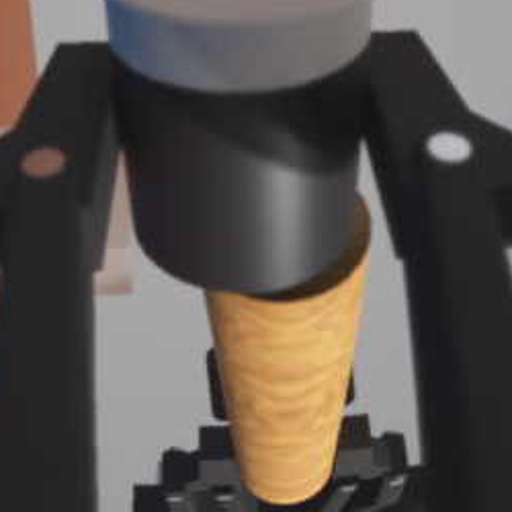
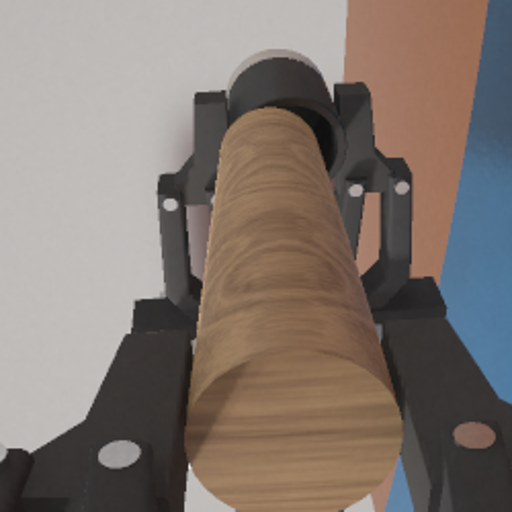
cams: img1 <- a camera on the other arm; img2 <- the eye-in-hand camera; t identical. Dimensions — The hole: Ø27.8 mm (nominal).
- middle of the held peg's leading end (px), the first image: [282, 225]
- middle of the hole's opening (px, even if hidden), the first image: [243, 213]
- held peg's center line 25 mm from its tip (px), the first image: [283, 304]
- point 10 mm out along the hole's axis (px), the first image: [243, 260]
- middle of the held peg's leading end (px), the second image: [269, 155]
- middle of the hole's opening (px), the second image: [289, 150]
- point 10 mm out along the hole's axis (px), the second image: [293, 167]
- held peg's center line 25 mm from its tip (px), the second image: [272, 184]
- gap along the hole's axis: 3 mm
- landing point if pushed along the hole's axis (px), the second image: [268, 150]
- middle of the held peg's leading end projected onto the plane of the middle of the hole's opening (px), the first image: [282, 210]
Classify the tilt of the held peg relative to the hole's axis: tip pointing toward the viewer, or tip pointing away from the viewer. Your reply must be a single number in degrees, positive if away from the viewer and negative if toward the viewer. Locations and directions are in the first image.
-12
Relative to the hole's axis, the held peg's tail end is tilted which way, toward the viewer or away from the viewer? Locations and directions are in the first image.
away
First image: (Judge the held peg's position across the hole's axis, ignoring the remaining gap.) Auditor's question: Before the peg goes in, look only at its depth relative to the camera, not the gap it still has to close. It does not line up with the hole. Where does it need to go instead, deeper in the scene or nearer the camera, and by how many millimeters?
Nearer the camera, 1 mm
